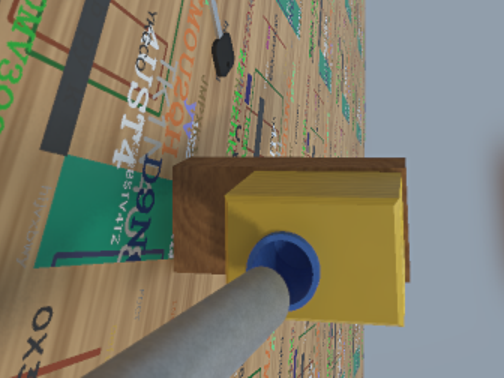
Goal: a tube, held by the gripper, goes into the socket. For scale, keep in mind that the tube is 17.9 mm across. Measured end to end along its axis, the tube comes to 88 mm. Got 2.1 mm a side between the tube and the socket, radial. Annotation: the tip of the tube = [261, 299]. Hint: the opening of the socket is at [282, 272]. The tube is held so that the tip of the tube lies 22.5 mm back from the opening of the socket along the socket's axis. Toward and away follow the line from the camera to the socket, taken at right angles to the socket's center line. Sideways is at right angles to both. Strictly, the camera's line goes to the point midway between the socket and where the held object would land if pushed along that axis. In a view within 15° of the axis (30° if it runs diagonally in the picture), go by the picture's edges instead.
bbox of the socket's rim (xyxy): [252, 240, 312, 305]
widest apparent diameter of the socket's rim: 66 px
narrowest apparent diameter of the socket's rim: 60 px
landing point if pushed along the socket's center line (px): [282, 264]
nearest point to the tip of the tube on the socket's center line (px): [261, 309]
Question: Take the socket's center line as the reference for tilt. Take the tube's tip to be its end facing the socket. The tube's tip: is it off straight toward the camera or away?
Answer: Away, by 5°.
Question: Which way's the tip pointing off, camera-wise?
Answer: Away from the camera.
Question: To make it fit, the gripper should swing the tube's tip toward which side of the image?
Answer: Left
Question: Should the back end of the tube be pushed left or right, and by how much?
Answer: Right, 11°
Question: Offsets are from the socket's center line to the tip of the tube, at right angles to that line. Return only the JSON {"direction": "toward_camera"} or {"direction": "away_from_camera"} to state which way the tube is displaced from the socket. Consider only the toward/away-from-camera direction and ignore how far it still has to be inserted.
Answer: {"direction": "toward_camera"}
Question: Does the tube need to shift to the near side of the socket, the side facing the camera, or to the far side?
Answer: far
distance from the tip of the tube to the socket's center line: 2.9 mm
